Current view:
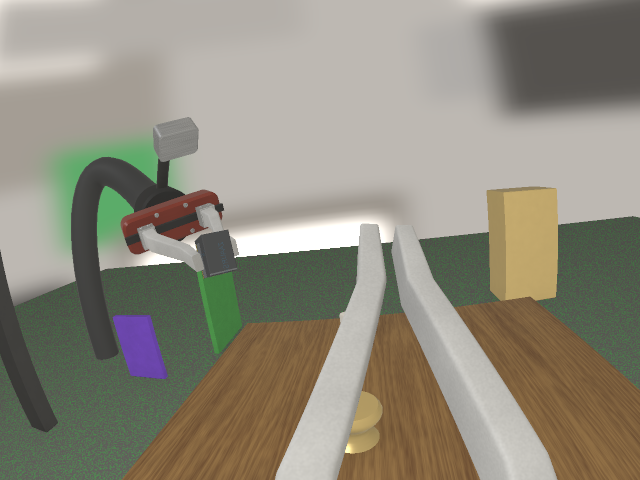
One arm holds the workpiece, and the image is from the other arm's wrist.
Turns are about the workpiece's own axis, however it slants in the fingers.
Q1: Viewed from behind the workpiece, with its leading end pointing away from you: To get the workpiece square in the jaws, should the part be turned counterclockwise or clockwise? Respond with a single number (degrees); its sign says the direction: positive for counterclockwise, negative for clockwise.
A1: -9.2
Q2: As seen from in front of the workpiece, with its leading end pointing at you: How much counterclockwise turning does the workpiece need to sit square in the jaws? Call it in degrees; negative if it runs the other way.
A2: 9.2
